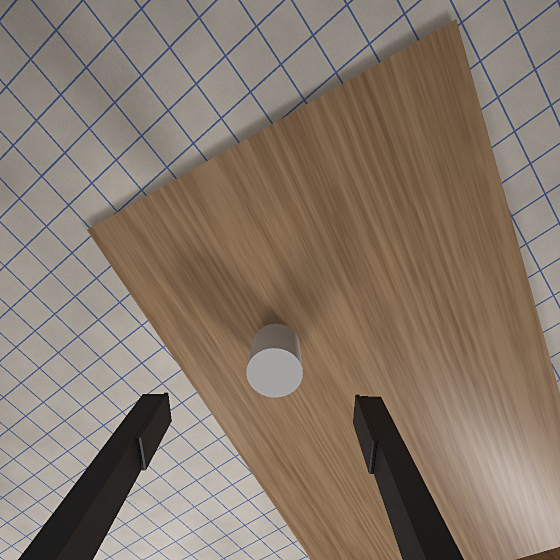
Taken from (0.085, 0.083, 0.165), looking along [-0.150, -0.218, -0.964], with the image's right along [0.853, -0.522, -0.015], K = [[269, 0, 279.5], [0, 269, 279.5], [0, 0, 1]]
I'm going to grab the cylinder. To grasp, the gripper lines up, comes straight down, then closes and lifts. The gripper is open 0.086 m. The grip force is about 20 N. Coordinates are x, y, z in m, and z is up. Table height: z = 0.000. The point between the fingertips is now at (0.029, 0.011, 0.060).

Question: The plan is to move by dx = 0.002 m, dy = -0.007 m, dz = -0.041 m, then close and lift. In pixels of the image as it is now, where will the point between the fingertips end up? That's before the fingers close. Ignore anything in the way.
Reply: (275, 366)

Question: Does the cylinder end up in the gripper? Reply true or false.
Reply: true

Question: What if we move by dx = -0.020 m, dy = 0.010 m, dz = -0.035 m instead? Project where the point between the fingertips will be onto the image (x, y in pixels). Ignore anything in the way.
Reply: (229, 367)

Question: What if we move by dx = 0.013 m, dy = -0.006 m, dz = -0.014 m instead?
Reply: (291, 385)

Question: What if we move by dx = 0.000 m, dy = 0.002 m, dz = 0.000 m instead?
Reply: (259, 404)

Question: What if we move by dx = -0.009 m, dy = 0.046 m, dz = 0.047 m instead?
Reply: (126, 425)

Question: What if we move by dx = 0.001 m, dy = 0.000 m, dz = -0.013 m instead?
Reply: (264, 388)

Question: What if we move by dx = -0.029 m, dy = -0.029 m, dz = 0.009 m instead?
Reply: (241, 492)

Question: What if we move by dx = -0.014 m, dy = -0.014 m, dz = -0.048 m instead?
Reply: (260, 379)
